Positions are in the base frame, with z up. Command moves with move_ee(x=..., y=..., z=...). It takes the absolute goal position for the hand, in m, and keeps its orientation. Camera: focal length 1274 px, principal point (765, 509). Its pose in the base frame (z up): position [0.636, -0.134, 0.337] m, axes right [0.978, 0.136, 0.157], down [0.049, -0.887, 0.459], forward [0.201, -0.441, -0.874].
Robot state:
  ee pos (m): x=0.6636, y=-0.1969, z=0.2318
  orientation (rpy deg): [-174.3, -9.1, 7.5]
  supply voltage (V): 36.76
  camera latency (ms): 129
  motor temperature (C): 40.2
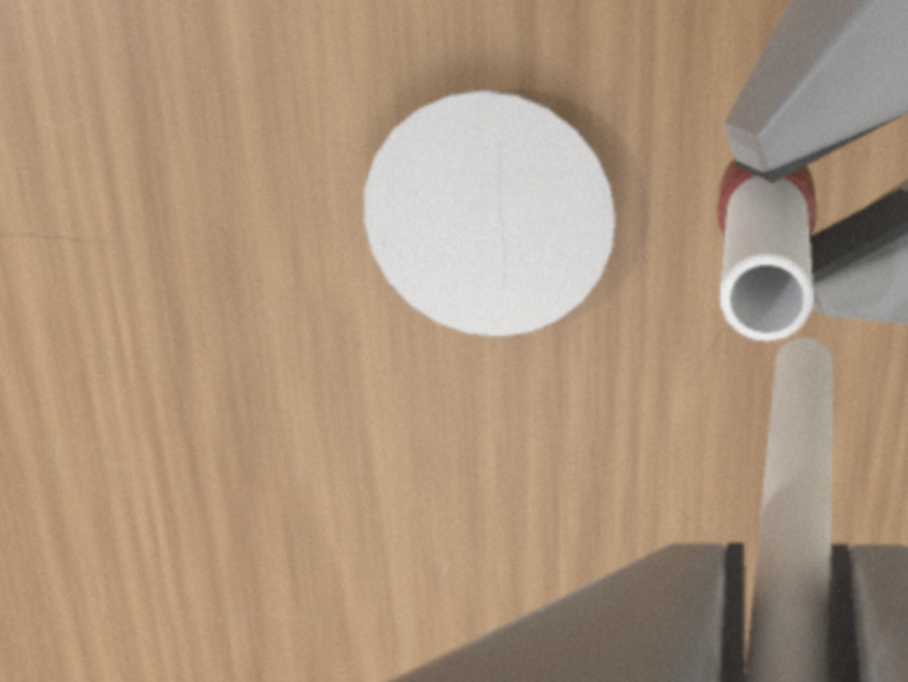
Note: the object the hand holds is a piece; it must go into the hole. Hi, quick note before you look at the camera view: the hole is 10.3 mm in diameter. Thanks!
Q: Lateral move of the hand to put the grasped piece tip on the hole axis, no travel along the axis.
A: move_ee(x=0.6577, y=-0.1919, z=0.2315)
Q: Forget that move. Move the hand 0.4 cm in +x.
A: move_ee(x=0.6676, y=-0.1969, z=0.2318)
